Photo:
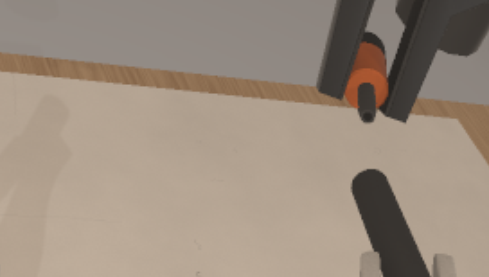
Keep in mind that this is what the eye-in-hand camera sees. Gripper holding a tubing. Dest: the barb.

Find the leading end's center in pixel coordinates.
x=369, y=185
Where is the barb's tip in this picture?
x=367, y=116
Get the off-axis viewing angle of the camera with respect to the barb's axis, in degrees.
26 degrees
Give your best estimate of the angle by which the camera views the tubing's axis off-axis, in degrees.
33 degrees
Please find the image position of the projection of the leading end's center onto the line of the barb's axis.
x=369, y=149
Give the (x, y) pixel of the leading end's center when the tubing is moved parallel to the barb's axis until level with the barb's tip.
x=367, y=151
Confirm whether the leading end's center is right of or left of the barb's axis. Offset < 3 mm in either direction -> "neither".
neither
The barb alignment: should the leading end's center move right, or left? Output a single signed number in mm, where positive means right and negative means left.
0.4
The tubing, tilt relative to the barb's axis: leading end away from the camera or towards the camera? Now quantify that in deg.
Towards, 1 degree
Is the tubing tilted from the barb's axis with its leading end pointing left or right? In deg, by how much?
Left, 10 degrees
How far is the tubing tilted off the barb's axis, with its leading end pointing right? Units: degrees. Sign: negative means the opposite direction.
-10
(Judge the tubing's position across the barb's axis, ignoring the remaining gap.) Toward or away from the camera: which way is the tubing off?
Away from the camera
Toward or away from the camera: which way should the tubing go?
Toward the camera
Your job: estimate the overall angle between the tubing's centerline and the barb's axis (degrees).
10 degrees
